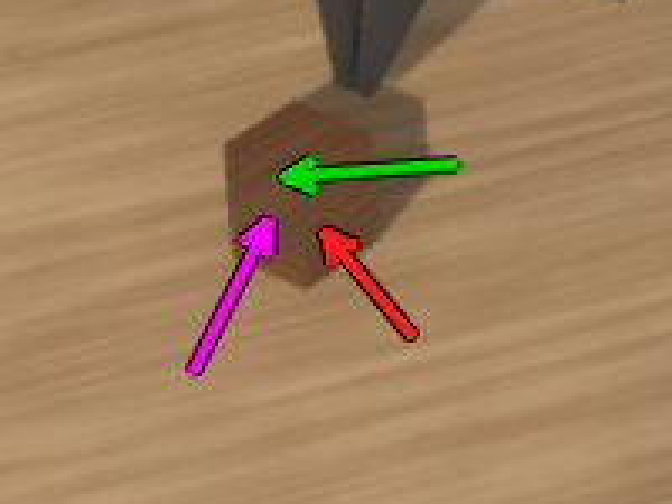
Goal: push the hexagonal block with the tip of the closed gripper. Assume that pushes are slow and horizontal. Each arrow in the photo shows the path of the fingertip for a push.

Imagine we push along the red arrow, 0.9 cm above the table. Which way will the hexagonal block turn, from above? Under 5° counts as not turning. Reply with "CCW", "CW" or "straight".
straight
